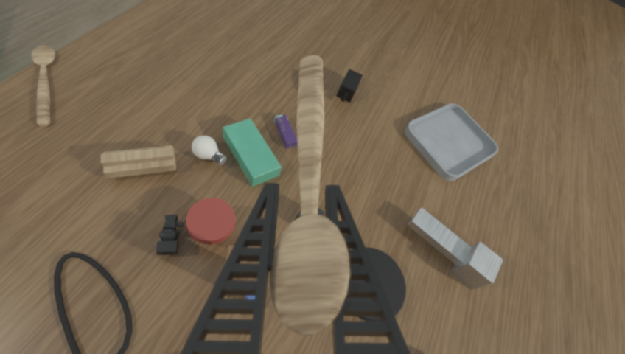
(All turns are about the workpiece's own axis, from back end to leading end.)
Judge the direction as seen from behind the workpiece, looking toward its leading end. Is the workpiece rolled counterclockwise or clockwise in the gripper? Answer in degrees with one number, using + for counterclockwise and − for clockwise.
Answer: 18

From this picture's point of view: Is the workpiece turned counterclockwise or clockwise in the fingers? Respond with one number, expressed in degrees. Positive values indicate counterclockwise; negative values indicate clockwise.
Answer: 18

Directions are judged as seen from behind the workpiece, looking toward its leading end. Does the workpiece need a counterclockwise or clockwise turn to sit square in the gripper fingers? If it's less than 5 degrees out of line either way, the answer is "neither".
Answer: Clockwise

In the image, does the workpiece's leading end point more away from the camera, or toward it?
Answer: Away

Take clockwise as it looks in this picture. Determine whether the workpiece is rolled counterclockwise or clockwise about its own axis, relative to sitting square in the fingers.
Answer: Counterclockwise
